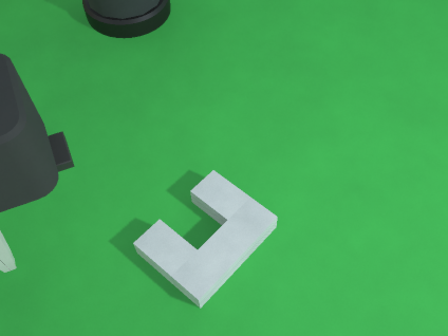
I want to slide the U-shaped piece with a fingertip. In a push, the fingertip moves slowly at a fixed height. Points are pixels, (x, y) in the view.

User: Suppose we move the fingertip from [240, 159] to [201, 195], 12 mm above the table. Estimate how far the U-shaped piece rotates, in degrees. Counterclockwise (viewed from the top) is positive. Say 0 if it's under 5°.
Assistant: 16
